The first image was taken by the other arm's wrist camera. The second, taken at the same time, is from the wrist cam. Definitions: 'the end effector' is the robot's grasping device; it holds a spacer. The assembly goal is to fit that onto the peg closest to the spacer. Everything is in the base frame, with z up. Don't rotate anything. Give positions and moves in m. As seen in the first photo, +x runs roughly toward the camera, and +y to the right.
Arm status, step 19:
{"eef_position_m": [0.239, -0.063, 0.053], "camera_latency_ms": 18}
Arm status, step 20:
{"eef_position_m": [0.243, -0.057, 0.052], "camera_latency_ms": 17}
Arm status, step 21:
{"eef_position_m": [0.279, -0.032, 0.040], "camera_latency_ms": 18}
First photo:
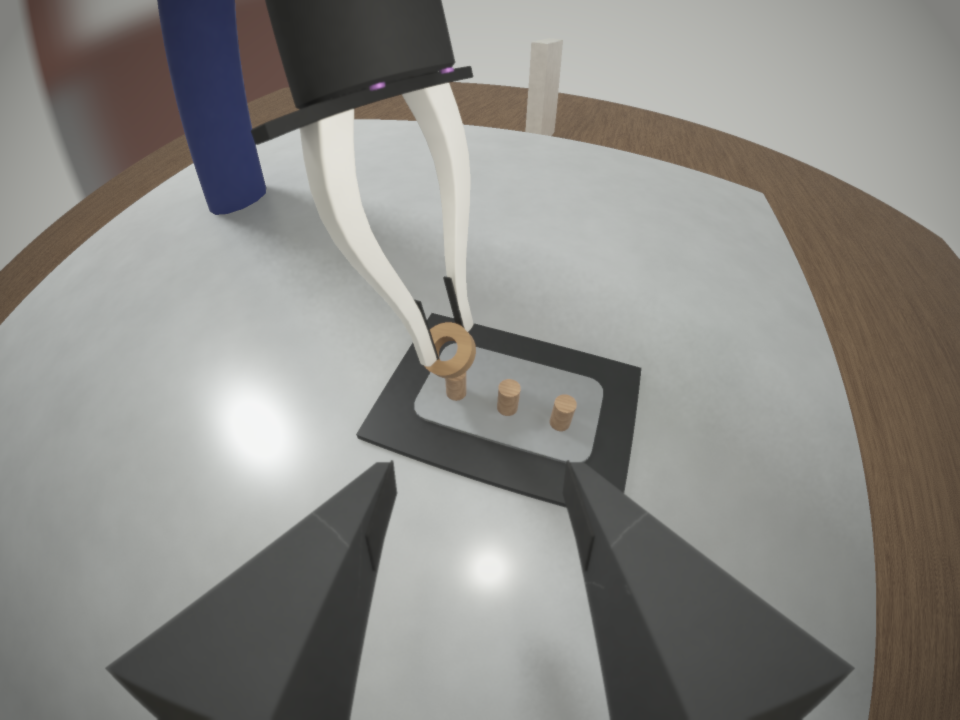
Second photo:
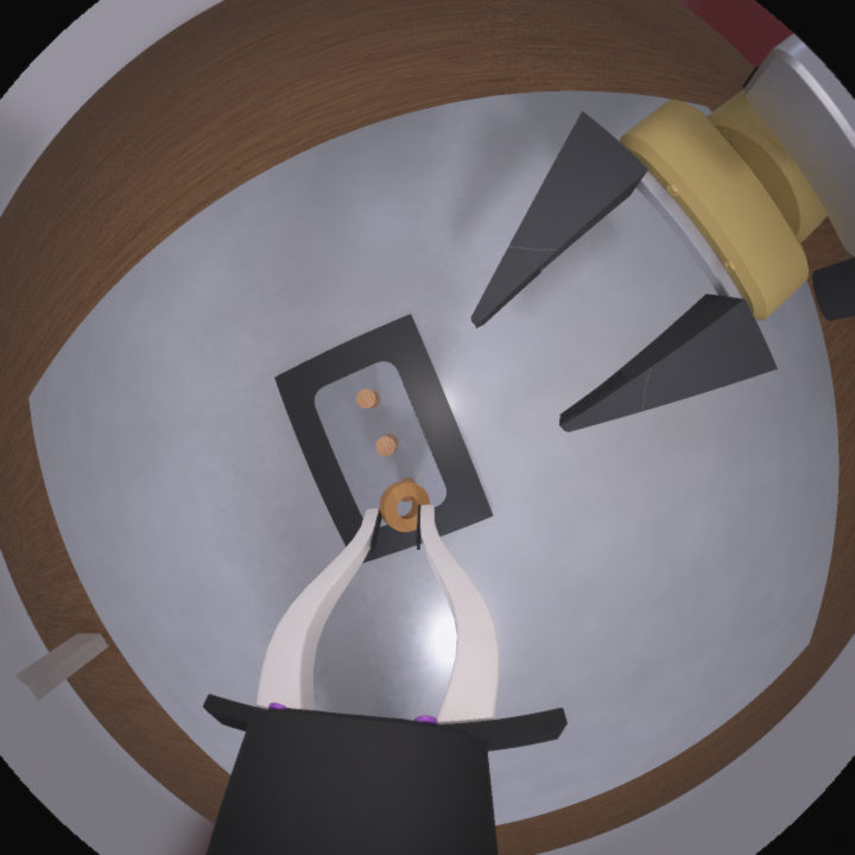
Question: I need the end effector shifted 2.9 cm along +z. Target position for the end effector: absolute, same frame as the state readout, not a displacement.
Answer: [0.279, -0.032, 0.069]
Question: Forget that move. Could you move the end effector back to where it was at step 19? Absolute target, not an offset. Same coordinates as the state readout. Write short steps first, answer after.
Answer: Now at [0.279, -0.032, 0.040]
Move by [-0.040, -0.031, 0.013]
x: 0.279 - 0.040 = 0.239
y: -0.032 - 0.031 = -0.063
z: 0.040 + 0.013 = 0.053
Answer: [0.239, -0.063, 0.053]
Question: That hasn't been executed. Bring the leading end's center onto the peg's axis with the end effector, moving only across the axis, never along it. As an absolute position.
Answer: [0.283, -0.030, 0.040]
